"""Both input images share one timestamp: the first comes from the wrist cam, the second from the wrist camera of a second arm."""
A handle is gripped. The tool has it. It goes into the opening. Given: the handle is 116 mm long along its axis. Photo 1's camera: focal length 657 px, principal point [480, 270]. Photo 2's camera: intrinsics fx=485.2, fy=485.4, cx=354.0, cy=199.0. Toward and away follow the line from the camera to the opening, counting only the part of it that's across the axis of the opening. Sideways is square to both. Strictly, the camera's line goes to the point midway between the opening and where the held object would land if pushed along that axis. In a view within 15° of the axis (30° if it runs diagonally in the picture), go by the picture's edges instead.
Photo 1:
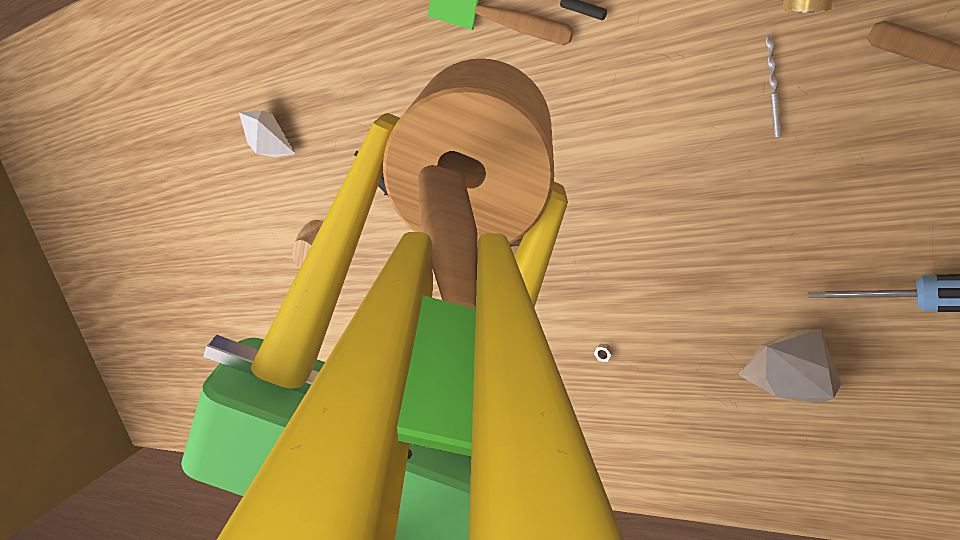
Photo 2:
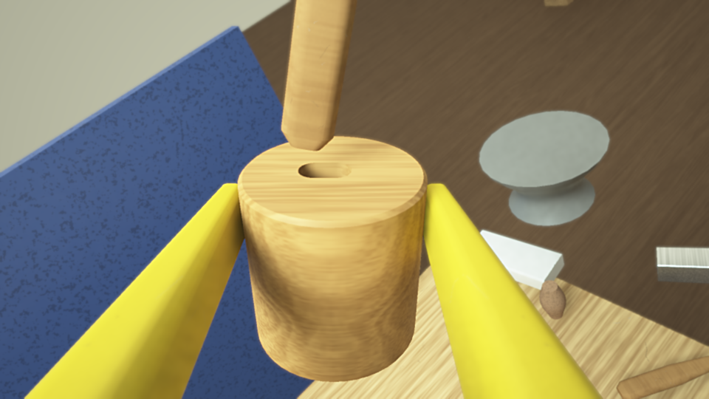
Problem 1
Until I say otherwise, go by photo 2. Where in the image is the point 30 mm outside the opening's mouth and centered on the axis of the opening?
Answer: [321, 64]

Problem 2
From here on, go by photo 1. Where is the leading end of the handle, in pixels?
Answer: [441, 177]

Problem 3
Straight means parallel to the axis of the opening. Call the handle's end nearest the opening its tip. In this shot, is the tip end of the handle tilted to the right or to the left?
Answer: It's tilted to the left.

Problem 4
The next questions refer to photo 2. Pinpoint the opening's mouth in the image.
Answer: [324, 170]

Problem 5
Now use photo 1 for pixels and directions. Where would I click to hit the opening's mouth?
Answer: [461, 170]

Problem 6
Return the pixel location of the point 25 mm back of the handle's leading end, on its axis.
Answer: [446, 209]

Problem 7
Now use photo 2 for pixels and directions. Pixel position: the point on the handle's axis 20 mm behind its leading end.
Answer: [316, 73]

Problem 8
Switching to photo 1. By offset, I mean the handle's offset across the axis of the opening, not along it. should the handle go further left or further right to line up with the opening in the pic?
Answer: further right

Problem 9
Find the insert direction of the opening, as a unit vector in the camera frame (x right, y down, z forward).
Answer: [0.08, -0.44, 0.89]

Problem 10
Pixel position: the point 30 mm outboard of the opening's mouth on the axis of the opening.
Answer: [449, 204]

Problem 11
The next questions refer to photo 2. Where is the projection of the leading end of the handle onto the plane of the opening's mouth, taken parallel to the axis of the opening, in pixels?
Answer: [307, 173]

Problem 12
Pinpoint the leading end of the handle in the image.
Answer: [305, 146]

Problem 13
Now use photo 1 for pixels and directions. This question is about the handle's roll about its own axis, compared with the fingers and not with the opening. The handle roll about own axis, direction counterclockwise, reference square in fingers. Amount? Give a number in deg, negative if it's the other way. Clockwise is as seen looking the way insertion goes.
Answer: -20.2

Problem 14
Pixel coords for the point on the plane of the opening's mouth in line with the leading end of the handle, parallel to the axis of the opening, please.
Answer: [444, 169]

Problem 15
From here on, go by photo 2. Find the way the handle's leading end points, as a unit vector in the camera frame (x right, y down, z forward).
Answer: [-0.18, 0.87, 0.46]

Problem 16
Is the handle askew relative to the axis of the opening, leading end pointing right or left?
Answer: left

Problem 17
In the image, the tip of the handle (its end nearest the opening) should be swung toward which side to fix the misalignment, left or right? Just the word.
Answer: right
